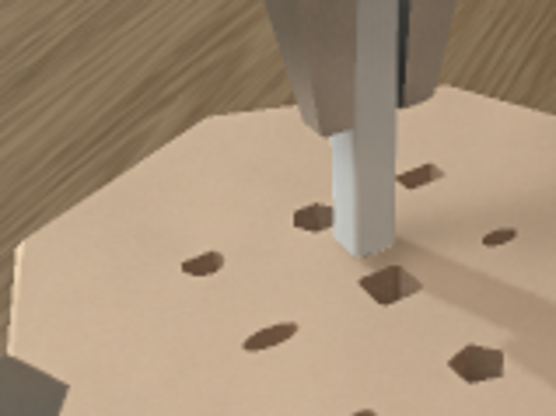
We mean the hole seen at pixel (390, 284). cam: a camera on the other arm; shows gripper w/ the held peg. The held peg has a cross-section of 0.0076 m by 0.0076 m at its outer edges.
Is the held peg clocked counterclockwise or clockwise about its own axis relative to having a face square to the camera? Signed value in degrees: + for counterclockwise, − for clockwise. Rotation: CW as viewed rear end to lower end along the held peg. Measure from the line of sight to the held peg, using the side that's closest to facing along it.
32.1

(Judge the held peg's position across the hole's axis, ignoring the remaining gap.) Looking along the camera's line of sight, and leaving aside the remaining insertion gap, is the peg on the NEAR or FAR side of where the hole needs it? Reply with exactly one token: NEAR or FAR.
FAR

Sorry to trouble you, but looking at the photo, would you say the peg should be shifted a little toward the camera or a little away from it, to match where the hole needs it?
toward

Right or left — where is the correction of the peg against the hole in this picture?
Right

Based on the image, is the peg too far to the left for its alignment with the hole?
Yes
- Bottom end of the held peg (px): (364, 242)
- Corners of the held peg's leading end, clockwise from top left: (335, 238), (370, 226), (393, 245), (358, 258)
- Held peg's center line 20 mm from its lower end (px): (363, 124)
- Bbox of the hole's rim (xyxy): [354, 262, 426, 307]
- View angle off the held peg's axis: 56.7 degrees

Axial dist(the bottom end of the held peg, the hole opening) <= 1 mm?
Yes
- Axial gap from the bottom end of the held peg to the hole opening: 0 mm
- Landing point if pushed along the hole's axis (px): (364, 244)
